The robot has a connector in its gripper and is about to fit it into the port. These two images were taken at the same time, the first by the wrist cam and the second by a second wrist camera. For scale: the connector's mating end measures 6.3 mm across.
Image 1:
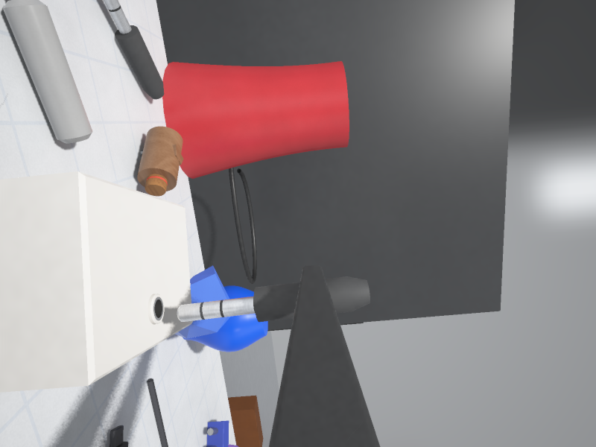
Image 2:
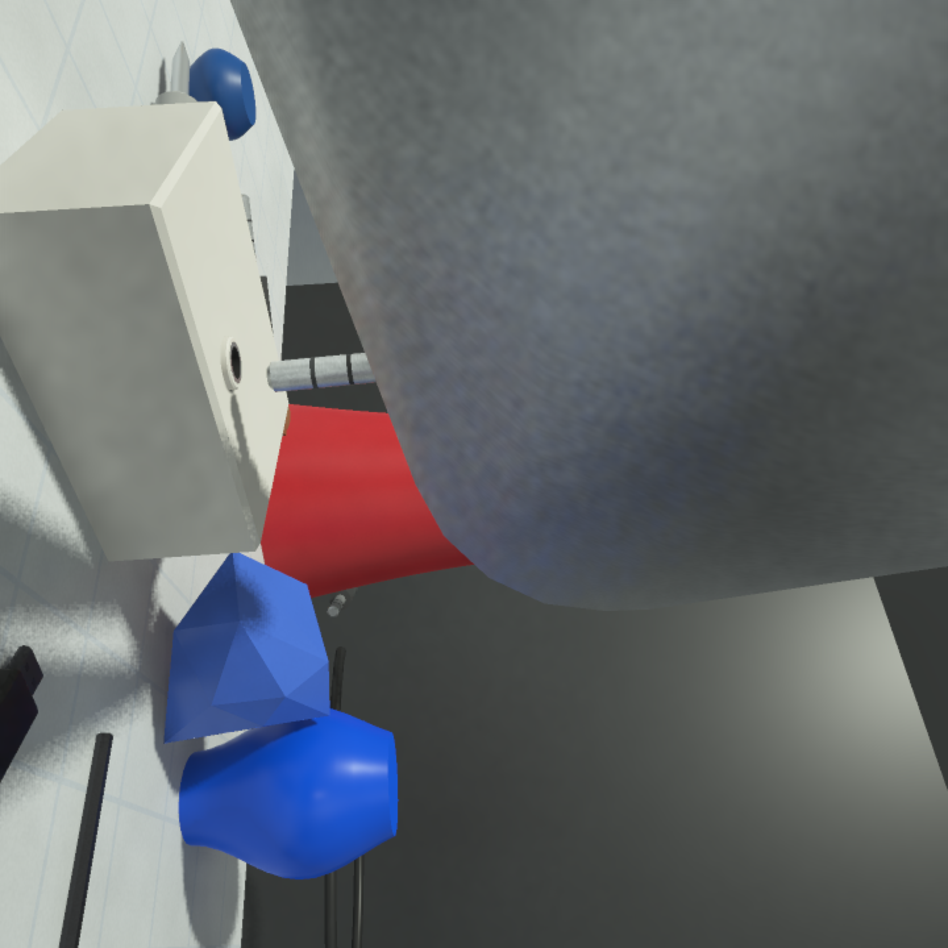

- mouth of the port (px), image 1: (158, 308)
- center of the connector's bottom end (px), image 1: (179, 313)
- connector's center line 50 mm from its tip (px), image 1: (310, 298)
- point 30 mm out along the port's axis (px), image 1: (237, 301)
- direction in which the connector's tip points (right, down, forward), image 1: [-0.99, 0.13, 0.06]
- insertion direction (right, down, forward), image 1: [-0.99, 0.09, 0.04]
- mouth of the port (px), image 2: (235, 362)
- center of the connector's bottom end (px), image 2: (269, 377)
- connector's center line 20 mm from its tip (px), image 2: (365, 368)
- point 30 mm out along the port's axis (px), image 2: (379, 353)
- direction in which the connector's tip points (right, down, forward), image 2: [-0.99, 0.10, -0.03]
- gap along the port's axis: 6.9 mm
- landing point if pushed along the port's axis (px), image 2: (236, 379)
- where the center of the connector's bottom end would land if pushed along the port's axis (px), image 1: (161, 315)

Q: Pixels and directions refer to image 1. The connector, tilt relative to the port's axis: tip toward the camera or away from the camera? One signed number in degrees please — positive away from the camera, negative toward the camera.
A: 1

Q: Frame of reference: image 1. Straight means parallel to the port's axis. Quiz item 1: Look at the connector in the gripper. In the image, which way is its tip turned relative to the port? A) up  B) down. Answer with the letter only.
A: B

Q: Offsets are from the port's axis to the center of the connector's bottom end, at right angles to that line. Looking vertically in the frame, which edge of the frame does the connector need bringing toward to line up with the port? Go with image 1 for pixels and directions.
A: The top edge

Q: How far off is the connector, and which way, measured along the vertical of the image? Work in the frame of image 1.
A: 2.5 mm toward the bottom

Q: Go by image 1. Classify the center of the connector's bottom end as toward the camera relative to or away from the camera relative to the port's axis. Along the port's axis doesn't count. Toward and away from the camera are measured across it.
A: away

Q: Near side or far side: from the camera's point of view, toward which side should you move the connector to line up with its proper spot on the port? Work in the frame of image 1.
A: Near side

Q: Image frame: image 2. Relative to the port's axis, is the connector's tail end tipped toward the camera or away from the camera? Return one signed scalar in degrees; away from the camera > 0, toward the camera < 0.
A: 1
